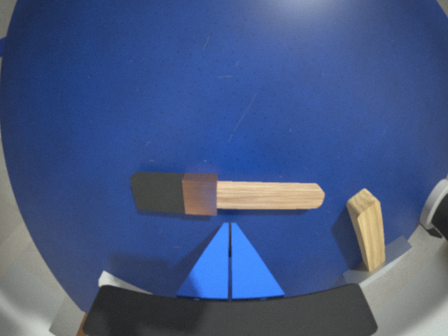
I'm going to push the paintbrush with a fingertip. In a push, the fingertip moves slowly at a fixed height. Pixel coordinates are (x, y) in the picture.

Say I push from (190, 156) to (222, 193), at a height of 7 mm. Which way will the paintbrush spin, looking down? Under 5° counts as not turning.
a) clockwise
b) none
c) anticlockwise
b
